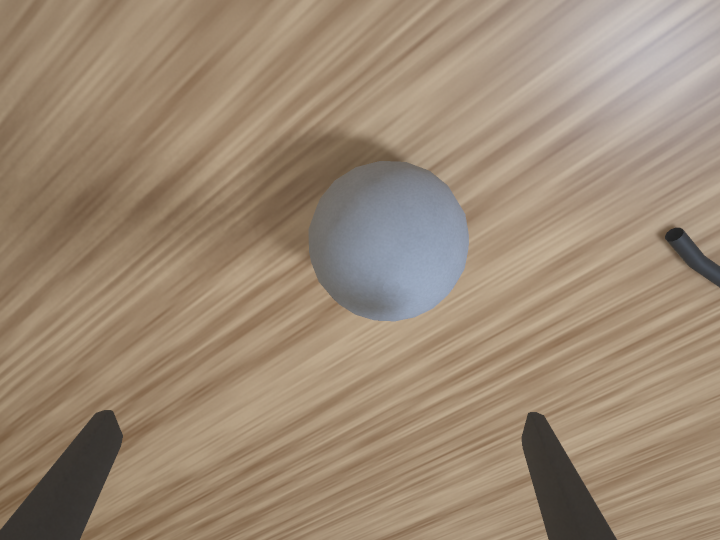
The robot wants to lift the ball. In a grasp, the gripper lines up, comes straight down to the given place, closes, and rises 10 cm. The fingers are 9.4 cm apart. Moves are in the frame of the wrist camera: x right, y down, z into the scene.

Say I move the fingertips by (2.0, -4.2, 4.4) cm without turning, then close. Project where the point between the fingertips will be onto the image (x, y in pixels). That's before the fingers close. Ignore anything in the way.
(392, 252)

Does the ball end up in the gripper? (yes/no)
yes
